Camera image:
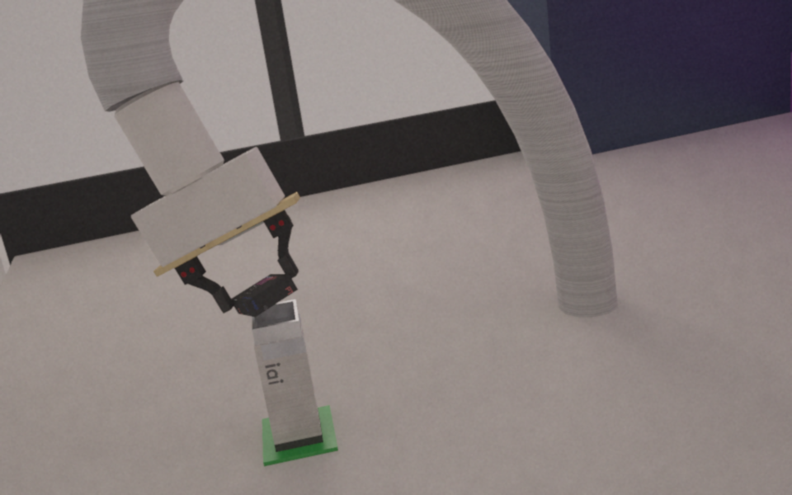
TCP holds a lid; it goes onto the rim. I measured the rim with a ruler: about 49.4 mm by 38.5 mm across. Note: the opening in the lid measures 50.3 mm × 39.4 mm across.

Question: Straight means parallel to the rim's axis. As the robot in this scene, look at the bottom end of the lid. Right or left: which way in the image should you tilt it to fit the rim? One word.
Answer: left
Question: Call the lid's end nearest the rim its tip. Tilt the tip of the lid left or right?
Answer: Left
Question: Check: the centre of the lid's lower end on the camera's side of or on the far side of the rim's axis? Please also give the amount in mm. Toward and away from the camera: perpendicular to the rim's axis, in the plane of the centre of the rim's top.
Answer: Can't tell exactly from this view: probably between 11.0 mm to the camera's side and 1.0 mm to the camera's side. I'd look again from closer, or from another side.
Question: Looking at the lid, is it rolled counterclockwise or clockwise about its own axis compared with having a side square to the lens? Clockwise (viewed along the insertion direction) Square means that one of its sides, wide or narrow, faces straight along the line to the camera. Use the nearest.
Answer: counterclockwise
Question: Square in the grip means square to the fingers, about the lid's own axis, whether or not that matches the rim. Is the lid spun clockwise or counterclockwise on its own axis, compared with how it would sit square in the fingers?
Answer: counterclockwise
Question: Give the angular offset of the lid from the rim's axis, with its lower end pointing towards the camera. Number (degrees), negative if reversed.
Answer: 10
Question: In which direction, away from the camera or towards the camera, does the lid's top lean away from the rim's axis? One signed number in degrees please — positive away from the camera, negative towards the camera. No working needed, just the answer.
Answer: 10
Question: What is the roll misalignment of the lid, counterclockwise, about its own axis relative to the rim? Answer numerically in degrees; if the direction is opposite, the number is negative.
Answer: 21
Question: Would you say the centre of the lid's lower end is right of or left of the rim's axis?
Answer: left
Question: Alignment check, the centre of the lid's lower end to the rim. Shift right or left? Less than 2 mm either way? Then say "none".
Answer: right
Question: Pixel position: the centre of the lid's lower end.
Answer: (267, 302)
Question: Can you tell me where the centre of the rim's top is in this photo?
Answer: (274, 313)
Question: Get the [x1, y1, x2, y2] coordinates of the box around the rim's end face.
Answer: [251, 299, 298, 329]
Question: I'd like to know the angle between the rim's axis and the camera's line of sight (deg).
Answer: 68
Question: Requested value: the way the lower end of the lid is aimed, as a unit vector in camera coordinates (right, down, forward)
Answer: [0.47, 0.86, 0.20]
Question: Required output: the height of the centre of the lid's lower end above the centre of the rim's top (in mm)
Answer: 14.0
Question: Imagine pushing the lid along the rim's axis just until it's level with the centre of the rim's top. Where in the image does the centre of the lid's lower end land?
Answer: (270, 317)
